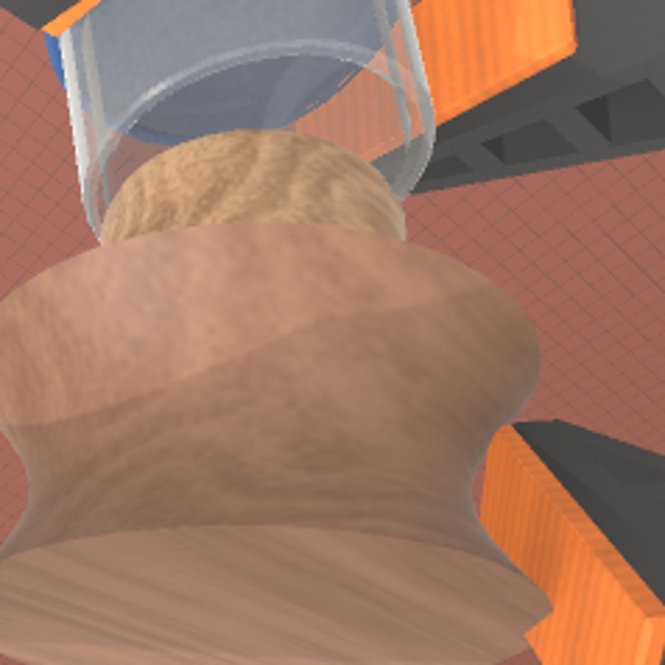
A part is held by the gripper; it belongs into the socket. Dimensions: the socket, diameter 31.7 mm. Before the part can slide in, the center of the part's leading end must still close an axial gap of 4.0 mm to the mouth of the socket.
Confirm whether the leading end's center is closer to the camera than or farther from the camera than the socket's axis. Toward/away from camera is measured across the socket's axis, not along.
Farther
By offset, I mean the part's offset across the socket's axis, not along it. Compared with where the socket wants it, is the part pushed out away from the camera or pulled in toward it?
Pushed out
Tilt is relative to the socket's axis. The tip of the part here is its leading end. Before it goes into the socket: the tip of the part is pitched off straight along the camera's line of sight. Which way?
Away from the lens
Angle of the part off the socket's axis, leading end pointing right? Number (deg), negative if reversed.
9.9
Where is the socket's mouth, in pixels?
[257, 182]
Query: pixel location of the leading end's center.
[251, 232]
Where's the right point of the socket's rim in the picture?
[412, 142]
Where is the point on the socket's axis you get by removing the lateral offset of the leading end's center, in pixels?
[264, 216]
